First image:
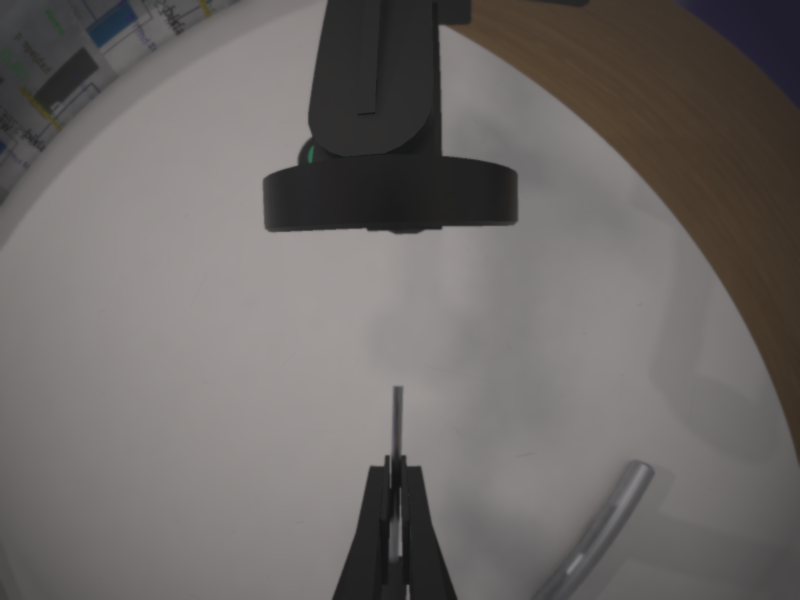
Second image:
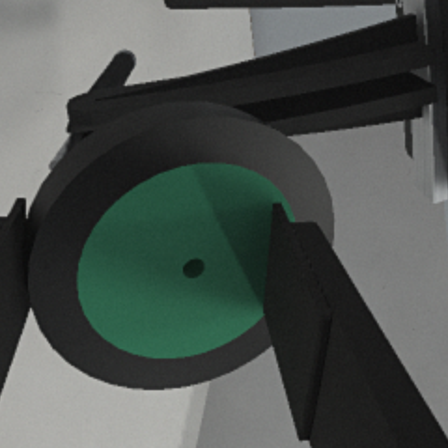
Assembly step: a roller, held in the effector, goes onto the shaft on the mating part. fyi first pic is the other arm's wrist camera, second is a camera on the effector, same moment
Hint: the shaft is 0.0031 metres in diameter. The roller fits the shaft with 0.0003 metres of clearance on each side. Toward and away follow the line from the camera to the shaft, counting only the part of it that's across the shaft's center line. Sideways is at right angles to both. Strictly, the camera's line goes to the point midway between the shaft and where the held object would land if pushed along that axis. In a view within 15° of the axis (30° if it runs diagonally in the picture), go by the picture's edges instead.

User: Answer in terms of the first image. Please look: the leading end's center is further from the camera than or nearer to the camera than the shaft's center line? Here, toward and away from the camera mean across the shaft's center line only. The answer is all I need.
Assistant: nearer

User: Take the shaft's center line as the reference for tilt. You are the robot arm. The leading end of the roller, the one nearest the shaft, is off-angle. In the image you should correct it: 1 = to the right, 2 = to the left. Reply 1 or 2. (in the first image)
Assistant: 2

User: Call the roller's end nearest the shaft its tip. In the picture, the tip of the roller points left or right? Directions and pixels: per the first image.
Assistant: right

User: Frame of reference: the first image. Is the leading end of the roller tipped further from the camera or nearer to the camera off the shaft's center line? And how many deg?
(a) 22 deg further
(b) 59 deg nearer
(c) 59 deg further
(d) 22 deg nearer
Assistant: a

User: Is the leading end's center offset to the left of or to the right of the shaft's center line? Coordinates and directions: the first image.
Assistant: left

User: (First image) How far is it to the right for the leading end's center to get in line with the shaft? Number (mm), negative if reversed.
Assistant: 2.7
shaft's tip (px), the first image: (398, 385)
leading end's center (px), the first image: (391, 224)
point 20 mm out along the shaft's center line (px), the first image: (399, 316)
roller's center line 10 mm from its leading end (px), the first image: (390, 177)
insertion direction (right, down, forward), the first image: [-0.02, 0.99, -0.14]
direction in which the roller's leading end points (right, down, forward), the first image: [0.02, 0.97, 0.24]
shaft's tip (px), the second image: (55, 166)
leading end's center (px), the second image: (173, 241)
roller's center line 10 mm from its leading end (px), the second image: (193, 268)
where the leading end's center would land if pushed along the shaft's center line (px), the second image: (183, 166)
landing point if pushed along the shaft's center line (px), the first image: (386, 402)

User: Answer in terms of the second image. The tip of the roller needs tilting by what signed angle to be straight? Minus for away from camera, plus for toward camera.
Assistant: +8°

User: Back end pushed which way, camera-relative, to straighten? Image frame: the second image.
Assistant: Away from the camera.

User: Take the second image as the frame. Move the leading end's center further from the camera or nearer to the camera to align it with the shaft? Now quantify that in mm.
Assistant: further, 11.9 mm

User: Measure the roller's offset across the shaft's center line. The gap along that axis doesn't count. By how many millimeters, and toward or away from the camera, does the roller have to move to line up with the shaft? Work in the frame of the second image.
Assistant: 11.9 mm away from the camera.
